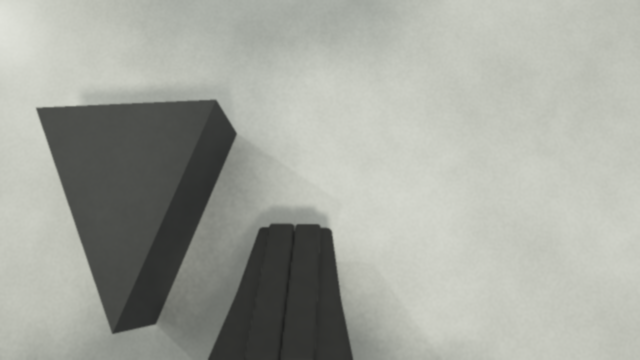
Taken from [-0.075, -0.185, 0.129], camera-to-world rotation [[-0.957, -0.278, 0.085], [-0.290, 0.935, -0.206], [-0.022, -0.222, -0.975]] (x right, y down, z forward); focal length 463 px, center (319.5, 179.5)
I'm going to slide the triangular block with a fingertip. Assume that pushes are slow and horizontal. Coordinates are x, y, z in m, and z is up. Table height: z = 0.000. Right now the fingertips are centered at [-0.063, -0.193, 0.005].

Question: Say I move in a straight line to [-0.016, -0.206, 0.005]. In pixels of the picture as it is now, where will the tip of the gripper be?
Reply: [148, 149]

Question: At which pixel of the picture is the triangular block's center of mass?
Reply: [143, 186]

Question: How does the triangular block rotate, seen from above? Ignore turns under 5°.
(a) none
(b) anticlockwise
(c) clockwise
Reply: b
